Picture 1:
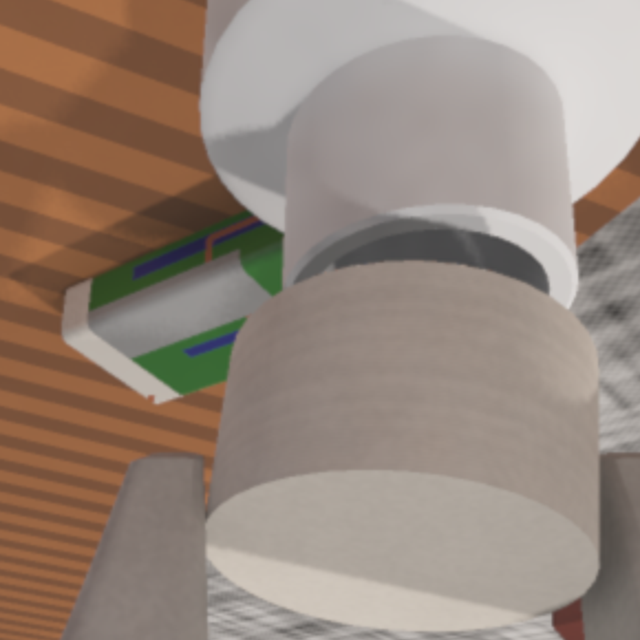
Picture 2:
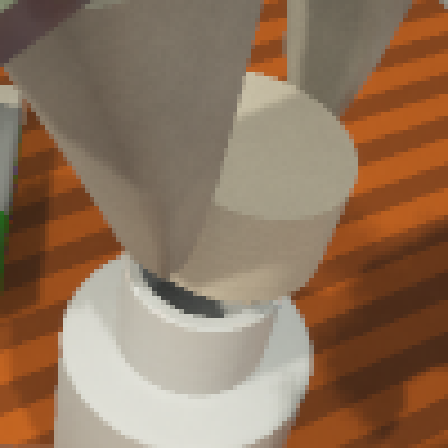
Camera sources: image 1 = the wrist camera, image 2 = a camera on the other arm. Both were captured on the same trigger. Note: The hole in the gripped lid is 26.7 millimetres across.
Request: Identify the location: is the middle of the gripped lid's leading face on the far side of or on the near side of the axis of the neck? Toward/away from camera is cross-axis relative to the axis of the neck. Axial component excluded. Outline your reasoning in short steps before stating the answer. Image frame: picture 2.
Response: Picture 2: leading end at (224,225), neck at (206,262)
Picture 1: leading end at (406,375), neck at (425,305)
Let g be the gap along the axis, d the offset away from picture 2's camera, and s the offset to the right in picture 2
s ≈ 1.5 mm
In picture 2 it looks 6.0 mm out along the axis: 0.64 g + 0.77 d = 6.0
In picture 1 it looks -1.7 mm across the axis (right is positive): -0.97 d - 0.24 s = -1.7
Solving: g = 7.7 mm, d = 1.4 mm
=> far side
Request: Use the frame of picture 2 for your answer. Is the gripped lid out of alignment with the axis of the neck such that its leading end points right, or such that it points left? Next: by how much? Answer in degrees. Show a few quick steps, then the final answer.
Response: Leading end at (224,225)
10 mm back along its center line: (240,178)
If it were straight, that would be at (235,180)
The difference has a component of 5.3 px right
At about 6.97 px/mm, that's 5.3 / 6.97 = 0.8 mm
Its rear end leans asin(0.8 / 10) = 5° that way, so its leading end points left
=> left, 5°
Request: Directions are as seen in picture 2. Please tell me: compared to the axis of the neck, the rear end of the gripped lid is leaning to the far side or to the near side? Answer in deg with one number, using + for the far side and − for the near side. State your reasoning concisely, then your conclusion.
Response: If it were straight, the gripped lid would be seen about 42° from end-on
It's seen about 46° from end-on
Its rear end leans 46 - 42 = 4° to the far side, so its leading end points to the near side
=> +4
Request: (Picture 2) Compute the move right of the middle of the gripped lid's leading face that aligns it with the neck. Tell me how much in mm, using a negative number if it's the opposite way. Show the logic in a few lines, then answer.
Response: Leading end at (224,225), neck at (206,262)
Gap along the axis ≈ 7.8 mm
Pushed straight on, it lands at (217,258)
Its miss has a component of 9.6 px right
Scale that way ≈ 6.46 px/mm
Offset = 9.6 / 6.46 = 1.5 mm
=> -1.5
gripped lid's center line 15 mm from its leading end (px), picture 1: (393,531)
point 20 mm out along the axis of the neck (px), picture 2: (225,174)
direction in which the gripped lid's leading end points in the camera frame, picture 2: [-0.12, 0.56, 0.82]
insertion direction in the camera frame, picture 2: [-0.03, 0.53, 0.85]
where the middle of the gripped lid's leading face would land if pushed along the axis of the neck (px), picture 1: (405,299)
